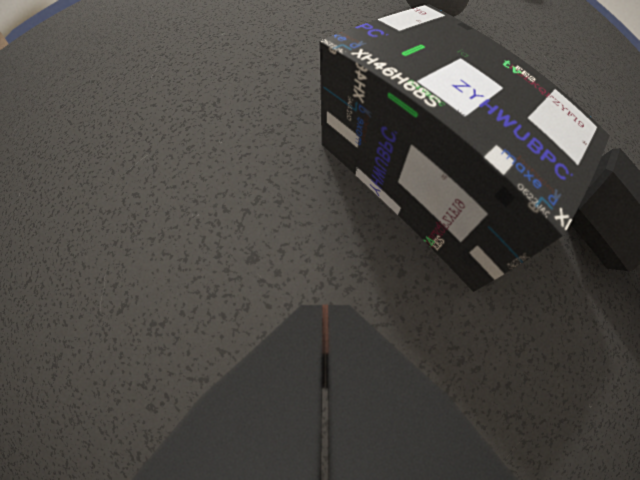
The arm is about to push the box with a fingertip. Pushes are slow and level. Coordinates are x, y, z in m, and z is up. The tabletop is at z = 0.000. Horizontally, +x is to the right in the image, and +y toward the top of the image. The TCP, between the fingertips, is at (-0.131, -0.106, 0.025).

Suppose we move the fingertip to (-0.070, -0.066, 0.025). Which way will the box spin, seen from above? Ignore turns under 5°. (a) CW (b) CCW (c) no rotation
b

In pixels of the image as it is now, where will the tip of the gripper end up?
(483, 207)

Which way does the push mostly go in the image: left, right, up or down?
right

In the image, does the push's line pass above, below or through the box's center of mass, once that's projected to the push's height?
Below it
